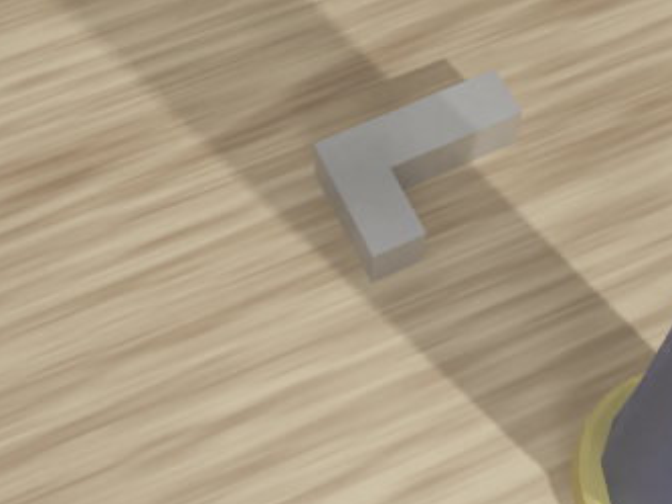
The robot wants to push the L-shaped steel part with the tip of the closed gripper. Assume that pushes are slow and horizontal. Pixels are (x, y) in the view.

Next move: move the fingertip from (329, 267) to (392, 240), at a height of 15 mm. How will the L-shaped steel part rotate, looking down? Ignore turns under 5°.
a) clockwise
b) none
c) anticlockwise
c
